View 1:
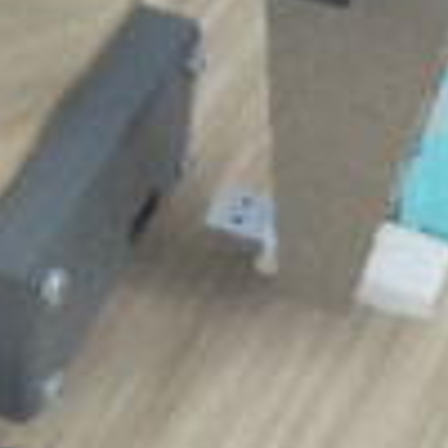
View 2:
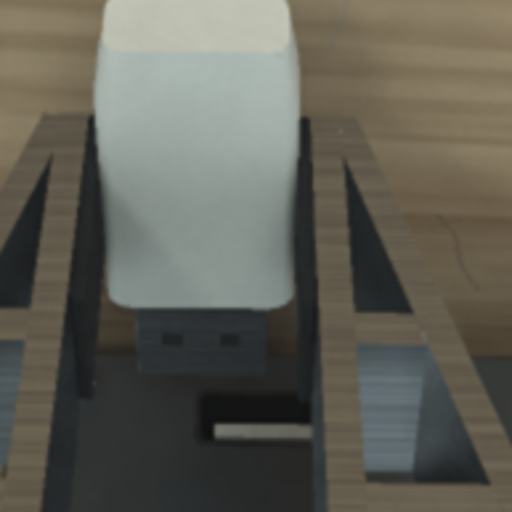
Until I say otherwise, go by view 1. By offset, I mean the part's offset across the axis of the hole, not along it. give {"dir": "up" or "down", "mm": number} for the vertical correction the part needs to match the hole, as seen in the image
{"dir": "down", "mm": 4.3}
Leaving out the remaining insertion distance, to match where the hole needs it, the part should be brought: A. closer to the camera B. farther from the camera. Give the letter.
A
